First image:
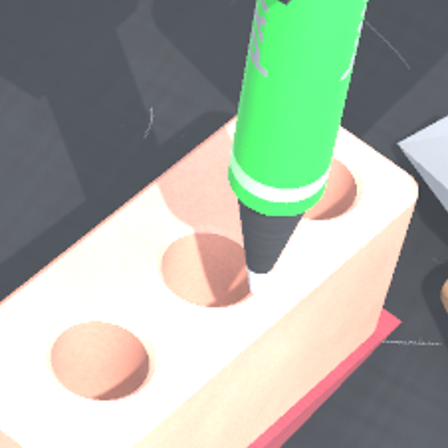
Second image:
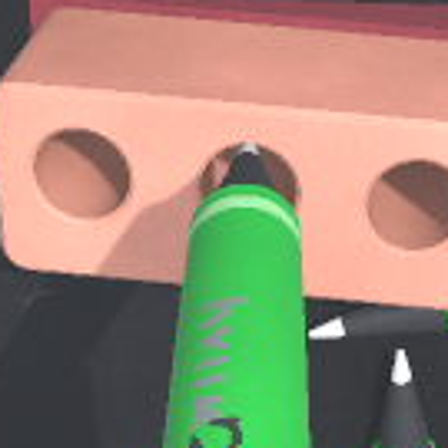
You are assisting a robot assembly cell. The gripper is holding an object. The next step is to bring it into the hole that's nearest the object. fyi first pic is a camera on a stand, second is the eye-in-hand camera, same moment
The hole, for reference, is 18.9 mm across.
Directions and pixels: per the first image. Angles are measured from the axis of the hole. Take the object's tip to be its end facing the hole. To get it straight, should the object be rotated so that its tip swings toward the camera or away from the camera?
Toward the camera
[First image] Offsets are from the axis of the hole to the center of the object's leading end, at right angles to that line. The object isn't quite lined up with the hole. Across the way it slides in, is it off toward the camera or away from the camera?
toward
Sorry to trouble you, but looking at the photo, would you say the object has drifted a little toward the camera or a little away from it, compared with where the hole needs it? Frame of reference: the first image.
toward
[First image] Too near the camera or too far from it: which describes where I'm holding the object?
Too near the camera.
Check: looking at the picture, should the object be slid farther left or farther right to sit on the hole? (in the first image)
Farther left
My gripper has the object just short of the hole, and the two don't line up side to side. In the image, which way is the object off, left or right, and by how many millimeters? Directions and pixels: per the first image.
Right, 10 mm
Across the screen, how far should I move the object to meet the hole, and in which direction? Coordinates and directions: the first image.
10 mm to the left
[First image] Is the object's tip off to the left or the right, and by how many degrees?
The right, 2°
